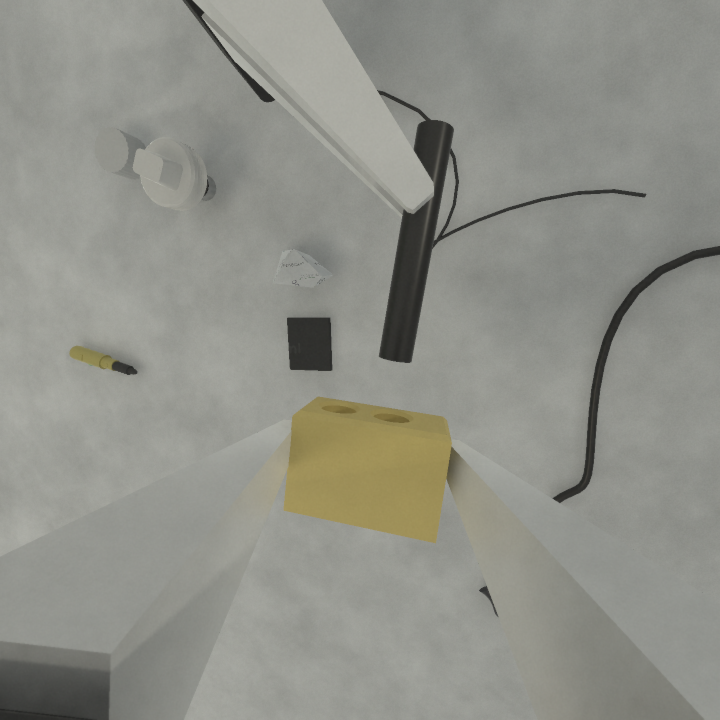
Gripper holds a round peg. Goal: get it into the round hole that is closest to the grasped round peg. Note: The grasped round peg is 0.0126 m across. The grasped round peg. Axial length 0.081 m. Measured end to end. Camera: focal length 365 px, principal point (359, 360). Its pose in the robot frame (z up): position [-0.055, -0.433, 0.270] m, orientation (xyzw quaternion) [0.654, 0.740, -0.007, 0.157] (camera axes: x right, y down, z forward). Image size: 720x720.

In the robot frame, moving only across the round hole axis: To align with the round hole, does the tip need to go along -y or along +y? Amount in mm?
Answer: 1.6 mm +y
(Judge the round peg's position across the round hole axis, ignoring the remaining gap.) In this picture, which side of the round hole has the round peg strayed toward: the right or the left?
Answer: It has strayed toward the left.
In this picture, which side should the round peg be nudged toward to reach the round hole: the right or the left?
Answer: It should be nudged toward the right.
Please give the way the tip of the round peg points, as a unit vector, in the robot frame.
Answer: [1.00, -0.04, 0.08]
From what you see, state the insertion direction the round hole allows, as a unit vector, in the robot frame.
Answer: [1.00, 0.00, 0.09]
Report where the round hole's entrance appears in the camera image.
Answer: (391, 415)
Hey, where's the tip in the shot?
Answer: (395, 359)
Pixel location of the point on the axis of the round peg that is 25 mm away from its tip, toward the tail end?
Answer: (406, 292)
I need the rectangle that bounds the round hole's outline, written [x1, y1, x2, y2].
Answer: [373, 410, 410, 421]
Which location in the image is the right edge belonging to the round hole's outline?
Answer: (410, 418)
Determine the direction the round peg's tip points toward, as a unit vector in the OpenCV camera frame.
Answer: [-0.16, 0.97, 0.16]
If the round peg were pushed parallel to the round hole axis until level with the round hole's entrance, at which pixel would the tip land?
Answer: (387, 415)
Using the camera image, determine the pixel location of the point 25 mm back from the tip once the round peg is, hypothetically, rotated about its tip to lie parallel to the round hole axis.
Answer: (403, 292)
